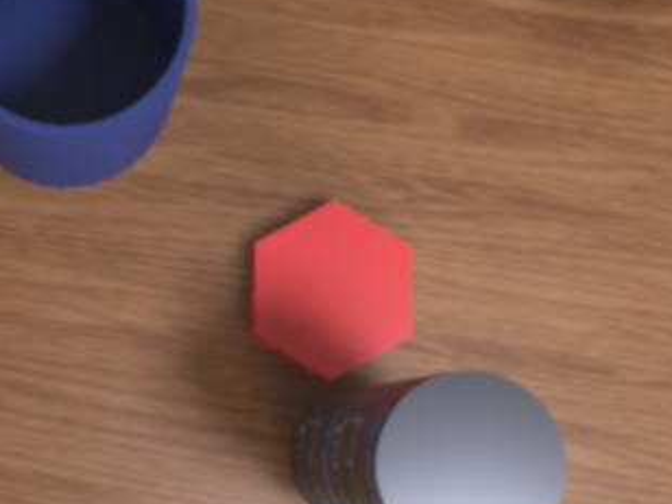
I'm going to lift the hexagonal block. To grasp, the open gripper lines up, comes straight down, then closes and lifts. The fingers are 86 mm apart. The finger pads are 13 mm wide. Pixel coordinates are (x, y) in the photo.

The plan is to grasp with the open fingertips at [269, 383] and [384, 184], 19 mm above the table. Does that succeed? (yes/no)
no
